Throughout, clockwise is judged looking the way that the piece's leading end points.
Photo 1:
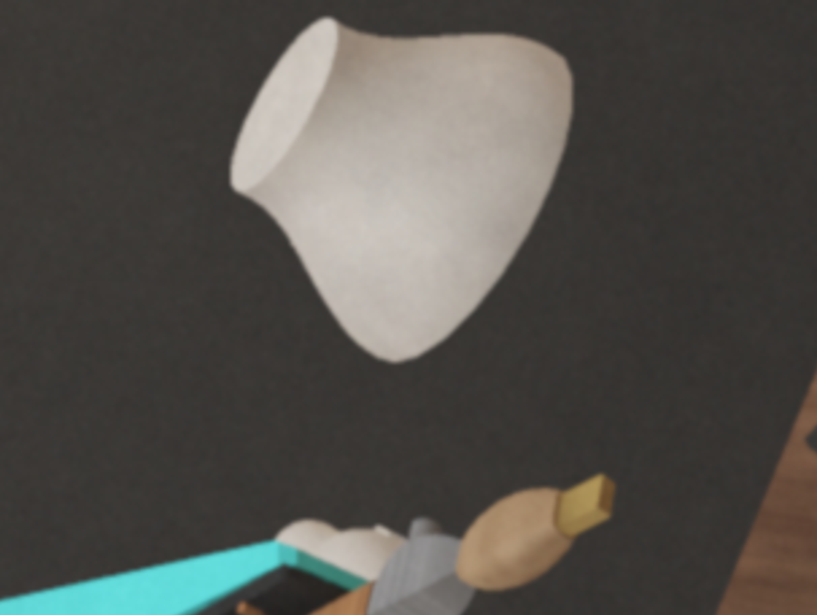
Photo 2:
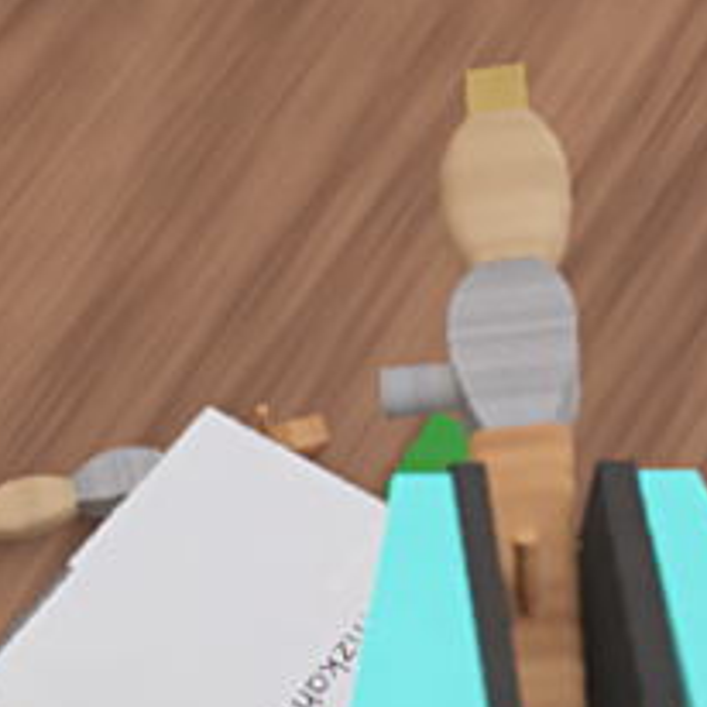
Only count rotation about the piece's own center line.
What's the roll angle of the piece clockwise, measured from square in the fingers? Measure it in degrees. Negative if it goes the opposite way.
-11
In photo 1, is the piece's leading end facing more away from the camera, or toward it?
toward
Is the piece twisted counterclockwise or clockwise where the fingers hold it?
counterclockwise
